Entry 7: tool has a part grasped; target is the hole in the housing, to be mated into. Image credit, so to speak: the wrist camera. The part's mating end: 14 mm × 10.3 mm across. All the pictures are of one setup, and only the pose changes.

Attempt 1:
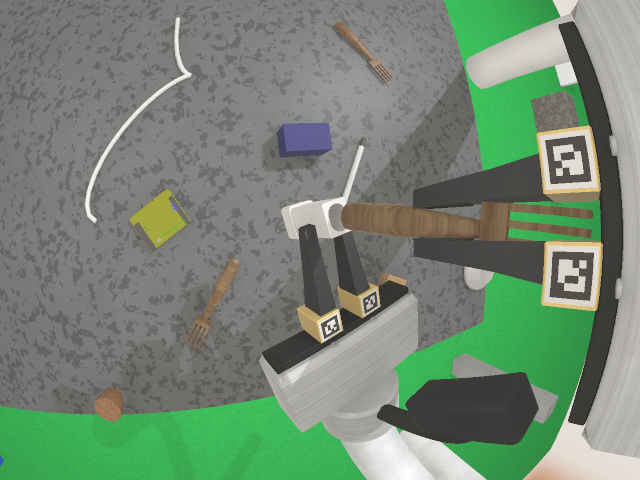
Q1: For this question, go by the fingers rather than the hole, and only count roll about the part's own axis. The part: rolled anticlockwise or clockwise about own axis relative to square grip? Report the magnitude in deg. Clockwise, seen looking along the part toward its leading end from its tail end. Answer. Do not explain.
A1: 0°
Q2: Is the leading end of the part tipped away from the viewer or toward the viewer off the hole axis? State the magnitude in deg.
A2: 1° toward
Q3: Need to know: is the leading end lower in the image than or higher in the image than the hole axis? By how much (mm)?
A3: 0.5 mm higher
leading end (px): (345, 215)
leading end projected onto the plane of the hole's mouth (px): (341, 216)
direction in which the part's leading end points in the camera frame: [-0.54, -0.12, 0.84]

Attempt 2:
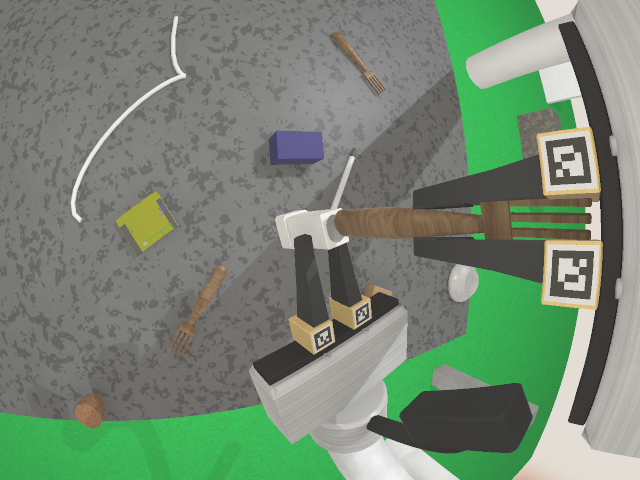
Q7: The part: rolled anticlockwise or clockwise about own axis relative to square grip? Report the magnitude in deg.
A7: 27° anticlockwise
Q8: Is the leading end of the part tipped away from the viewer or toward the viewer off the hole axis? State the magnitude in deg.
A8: 3° toward
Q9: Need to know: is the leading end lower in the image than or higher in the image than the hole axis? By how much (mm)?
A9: 2.8 mm higher
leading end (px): (338, 223)
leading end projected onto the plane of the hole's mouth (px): (334, 223)
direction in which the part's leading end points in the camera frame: [-0.62, -0.04, 0.79]

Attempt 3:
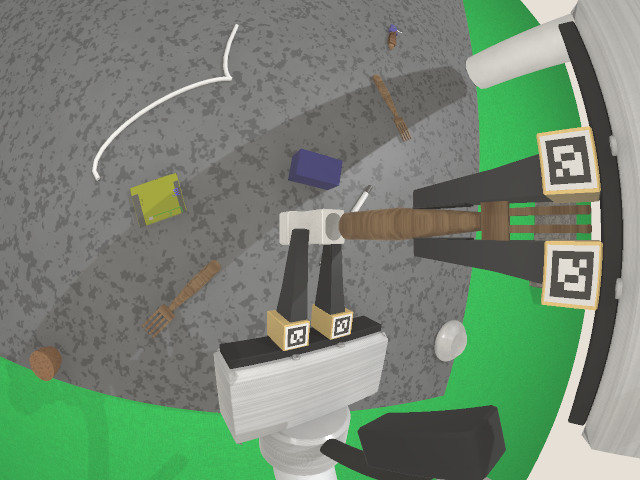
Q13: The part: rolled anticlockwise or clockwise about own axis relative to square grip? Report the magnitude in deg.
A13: 0°
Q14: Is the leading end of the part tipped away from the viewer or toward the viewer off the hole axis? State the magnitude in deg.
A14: 0°
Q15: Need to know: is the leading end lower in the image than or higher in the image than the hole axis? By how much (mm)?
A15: 0.0 mm
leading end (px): (343, 226)
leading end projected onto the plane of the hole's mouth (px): (333, 226)
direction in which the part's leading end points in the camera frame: [-0.56, -0.01, 0.83]

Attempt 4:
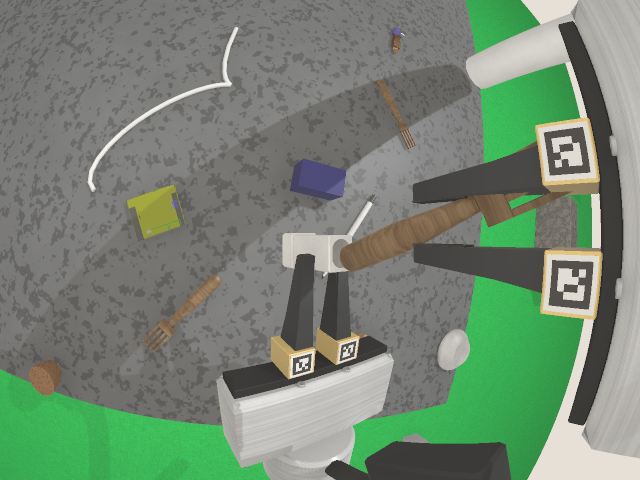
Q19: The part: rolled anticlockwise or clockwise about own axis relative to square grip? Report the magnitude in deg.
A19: 19° anticlockwise
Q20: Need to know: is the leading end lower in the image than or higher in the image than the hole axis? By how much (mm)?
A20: 3.7 mm lower
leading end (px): (345, 261)
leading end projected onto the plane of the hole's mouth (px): (343, 260)
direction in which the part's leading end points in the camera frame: [-0.55, 0.31, 0.78]
